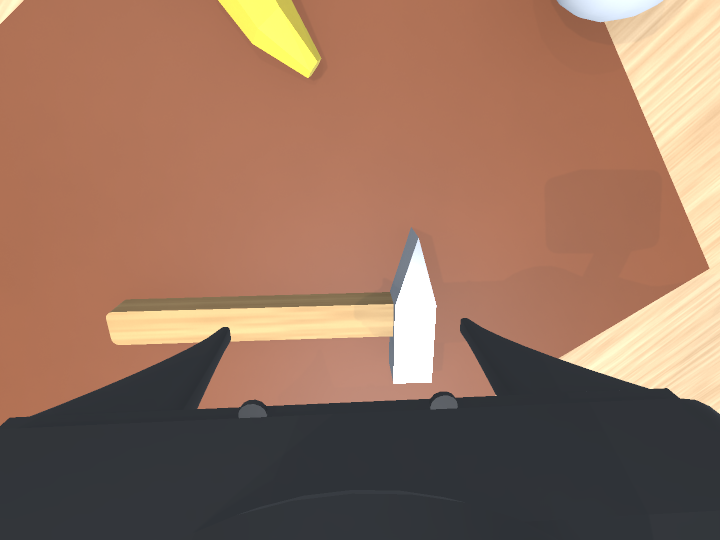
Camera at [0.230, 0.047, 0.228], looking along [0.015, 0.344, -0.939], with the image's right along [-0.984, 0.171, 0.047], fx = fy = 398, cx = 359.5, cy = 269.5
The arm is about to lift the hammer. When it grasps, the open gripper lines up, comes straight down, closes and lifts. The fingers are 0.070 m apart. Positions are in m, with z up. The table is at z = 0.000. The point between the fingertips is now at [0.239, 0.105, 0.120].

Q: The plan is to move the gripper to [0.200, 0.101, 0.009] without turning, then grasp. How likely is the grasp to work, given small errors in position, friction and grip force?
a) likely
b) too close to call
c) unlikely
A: c
